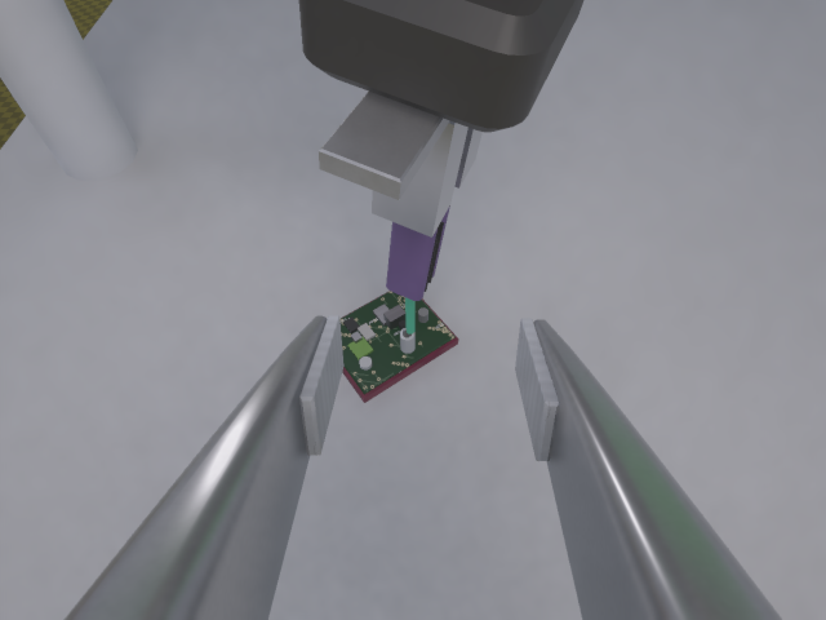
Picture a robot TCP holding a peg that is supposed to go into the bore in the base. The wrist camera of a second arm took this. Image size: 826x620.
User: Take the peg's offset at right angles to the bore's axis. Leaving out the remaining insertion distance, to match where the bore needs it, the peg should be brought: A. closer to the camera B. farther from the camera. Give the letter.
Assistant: B
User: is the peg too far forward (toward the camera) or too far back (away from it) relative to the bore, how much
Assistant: too far forward, 1.7 mm
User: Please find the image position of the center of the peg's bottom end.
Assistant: x=410, y=330
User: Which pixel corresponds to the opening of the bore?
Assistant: x=407, y=333
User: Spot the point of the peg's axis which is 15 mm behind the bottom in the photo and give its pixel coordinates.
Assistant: x=410, y=313
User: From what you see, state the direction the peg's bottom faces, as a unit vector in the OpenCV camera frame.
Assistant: [0.01, 0.58, 0.82]
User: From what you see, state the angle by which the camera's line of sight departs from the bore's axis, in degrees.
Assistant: 33
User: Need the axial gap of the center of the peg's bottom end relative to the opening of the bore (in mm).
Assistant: 4.8
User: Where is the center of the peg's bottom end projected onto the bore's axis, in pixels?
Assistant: x=407, y=328
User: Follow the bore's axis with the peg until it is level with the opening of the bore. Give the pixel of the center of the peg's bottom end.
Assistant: x=410, y=336
